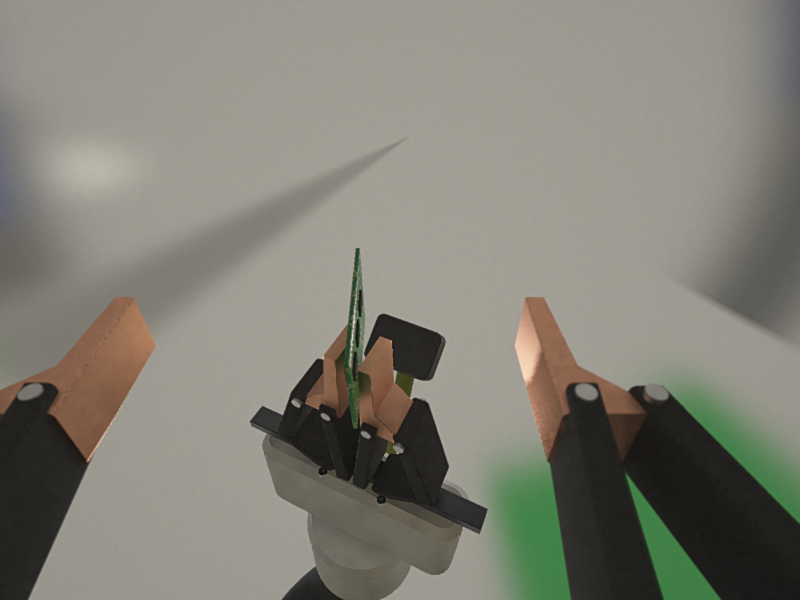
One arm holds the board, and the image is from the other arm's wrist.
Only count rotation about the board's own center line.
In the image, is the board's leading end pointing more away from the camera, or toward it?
Toward
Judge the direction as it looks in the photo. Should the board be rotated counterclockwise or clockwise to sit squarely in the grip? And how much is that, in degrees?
Clockwise, 24 degrees
